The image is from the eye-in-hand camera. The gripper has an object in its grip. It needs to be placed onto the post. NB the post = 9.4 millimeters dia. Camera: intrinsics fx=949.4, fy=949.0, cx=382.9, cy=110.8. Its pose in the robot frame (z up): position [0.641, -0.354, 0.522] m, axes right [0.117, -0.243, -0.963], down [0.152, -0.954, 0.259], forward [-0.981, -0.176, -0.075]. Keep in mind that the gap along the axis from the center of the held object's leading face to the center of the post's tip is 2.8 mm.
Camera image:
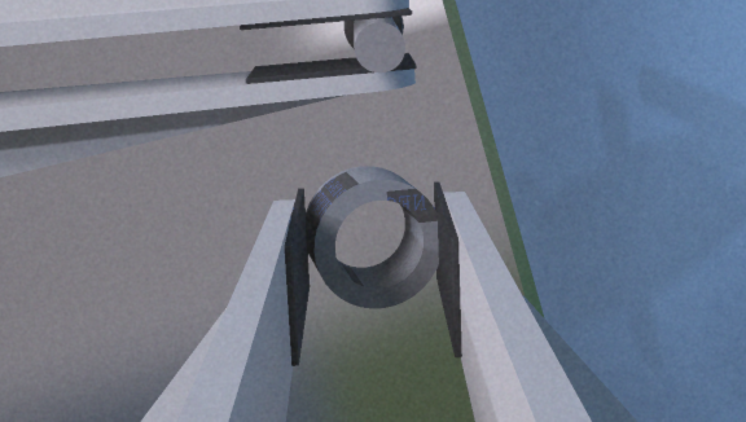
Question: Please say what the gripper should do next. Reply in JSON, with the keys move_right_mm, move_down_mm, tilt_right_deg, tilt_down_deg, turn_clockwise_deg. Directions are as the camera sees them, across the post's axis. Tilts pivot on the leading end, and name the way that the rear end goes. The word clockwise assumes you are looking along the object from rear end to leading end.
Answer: {"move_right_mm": 3.1, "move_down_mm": -33.3, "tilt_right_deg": -11, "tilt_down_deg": 2, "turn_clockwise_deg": 0}
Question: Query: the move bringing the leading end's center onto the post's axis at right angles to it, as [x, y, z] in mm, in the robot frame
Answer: [0.9, 31.5, -11.0]
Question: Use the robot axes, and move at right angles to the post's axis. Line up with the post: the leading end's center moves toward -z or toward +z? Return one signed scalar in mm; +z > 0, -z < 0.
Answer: -11
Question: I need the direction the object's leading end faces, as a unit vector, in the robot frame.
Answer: [-0.99, 0.01, 0.12]
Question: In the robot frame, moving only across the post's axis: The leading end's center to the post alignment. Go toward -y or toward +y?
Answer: +y
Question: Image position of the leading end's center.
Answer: (364, 226)
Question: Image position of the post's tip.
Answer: (380, 47)
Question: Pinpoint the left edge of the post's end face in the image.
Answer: (354, 47)
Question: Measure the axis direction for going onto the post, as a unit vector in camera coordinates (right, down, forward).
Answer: [-0.03, -0.17, 0.98]
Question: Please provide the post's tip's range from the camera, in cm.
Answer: 17.5 cm
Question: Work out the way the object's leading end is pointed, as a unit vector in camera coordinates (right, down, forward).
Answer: [-0.23, -0.13, 0.96]
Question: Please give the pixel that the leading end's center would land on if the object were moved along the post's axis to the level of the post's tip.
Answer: (363, 222)
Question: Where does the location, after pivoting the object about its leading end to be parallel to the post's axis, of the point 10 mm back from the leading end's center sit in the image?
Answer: (365, 242)
